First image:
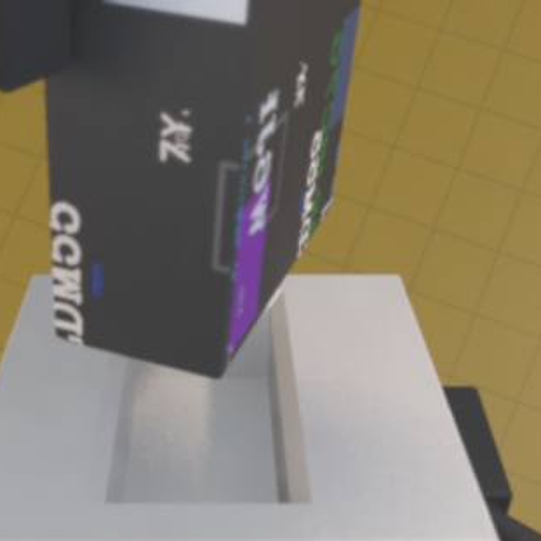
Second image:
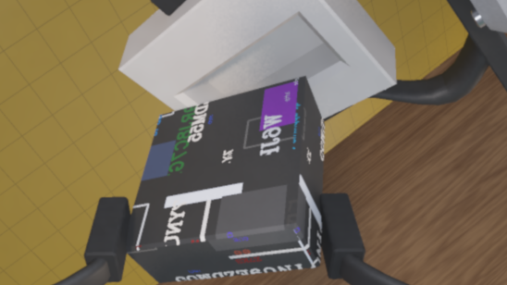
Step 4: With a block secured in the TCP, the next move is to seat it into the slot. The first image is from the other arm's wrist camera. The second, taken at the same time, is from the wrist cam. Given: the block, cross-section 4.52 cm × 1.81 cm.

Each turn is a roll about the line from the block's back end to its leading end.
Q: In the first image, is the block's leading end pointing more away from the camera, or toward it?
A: Away
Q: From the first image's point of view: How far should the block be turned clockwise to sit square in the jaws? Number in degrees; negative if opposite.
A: 24
